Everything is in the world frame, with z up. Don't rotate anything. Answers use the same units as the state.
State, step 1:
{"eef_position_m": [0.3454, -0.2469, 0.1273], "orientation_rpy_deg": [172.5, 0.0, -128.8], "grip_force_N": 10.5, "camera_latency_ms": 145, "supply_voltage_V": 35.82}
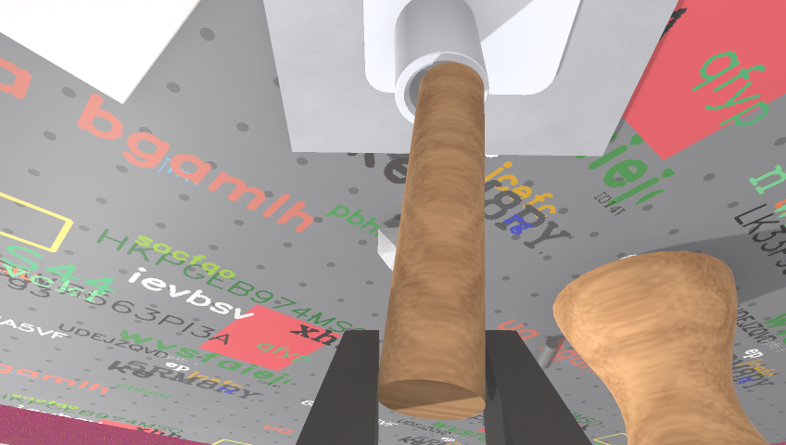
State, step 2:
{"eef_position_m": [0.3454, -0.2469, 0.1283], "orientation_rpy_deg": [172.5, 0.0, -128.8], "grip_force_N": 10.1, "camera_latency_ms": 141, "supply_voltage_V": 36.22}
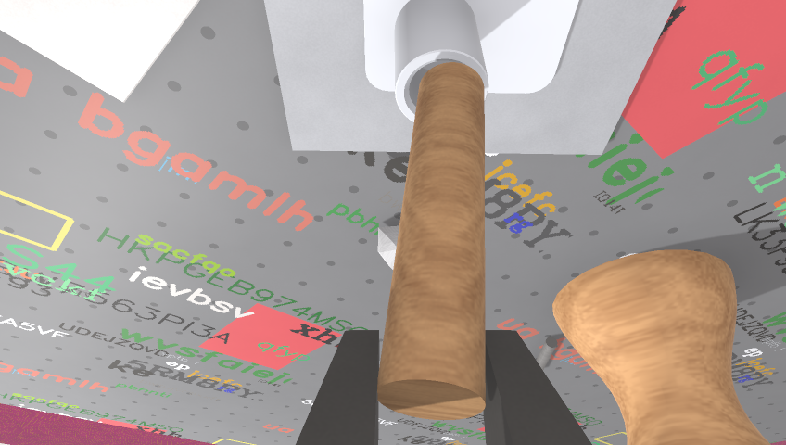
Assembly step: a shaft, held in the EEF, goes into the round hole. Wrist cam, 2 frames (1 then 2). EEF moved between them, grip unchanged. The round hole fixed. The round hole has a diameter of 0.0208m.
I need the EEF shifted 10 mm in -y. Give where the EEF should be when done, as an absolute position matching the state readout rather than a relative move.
[0.3454, -0.2569, 0.1283]
